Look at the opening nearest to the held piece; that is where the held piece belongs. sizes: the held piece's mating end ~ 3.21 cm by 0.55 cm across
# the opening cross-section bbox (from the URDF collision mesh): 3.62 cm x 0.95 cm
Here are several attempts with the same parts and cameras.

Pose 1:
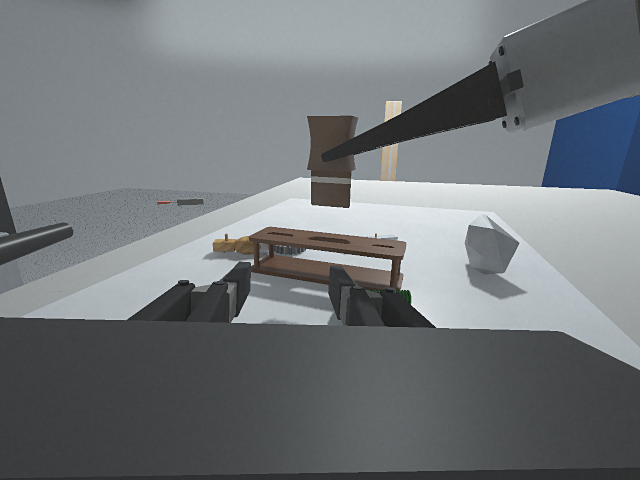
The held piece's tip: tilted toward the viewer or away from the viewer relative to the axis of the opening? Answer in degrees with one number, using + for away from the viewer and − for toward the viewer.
0.0
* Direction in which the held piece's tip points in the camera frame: [-0.01, 0.95, 0.30]

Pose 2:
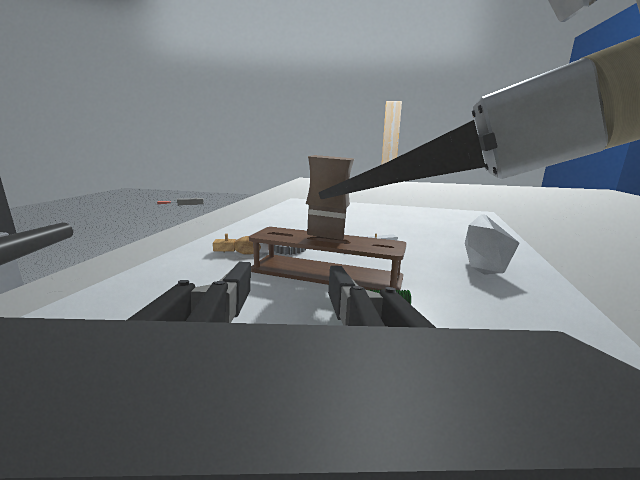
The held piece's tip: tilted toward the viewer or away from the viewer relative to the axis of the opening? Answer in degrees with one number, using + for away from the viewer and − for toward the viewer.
+1.0
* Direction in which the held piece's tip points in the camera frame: [-0.07, 0.95, 0.32]

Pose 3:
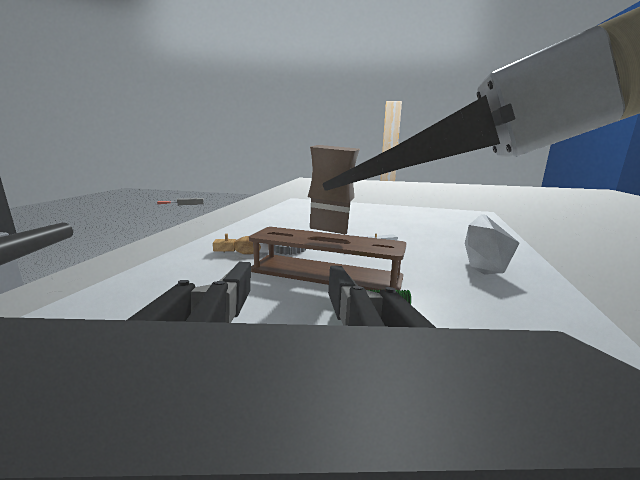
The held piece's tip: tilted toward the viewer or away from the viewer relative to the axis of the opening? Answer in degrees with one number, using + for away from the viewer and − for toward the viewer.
+4.1
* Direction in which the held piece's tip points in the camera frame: [-0.06, 0.93, 0.37]

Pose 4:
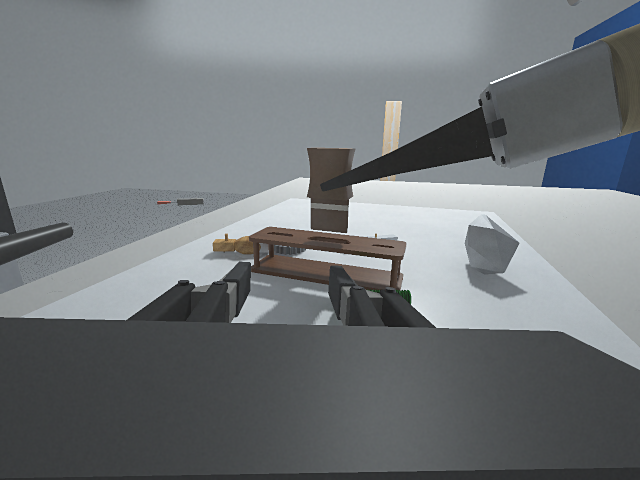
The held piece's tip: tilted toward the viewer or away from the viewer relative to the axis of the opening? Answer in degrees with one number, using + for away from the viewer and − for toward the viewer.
0.0
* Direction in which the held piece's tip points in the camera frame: [-0.01, 0.95, 0.30]

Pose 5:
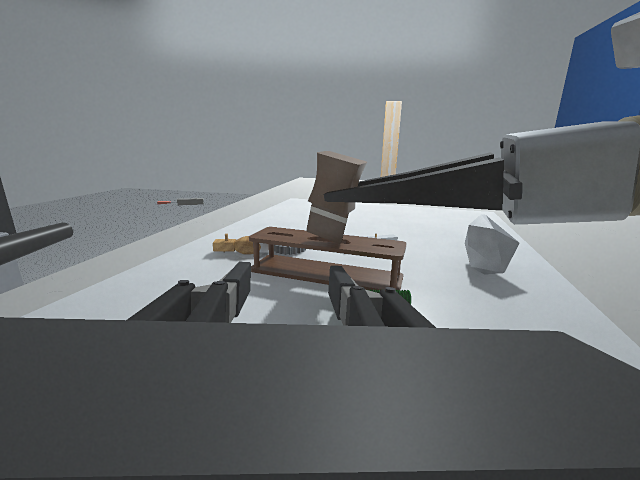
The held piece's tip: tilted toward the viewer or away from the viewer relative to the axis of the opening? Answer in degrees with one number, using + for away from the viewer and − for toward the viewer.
+6.9
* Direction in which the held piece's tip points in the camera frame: [-0.20, 0.89, 0.41]

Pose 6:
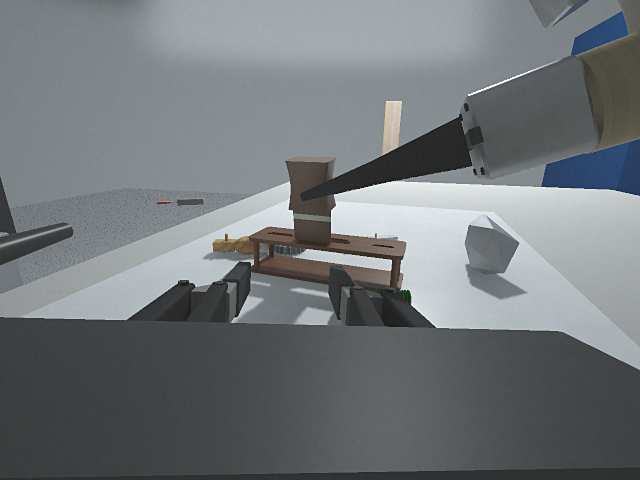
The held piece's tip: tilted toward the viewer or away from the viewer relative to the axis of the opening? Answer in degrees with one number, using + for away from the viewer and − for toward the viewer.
+5.8
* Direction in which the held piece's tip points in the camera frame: [0.02, 0.92, 0.40]

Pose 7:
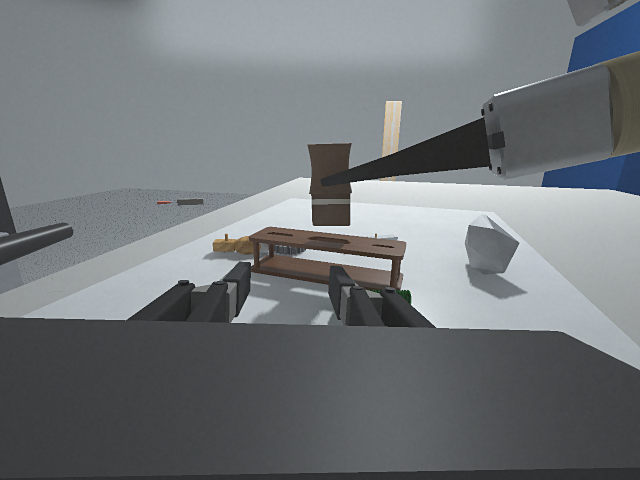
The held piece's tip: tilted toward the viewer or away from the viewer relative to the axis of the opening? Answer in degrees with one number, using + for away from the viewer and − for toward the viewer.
0.0
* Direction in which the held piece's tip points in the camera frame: [0.03, 0.95, 0.30]
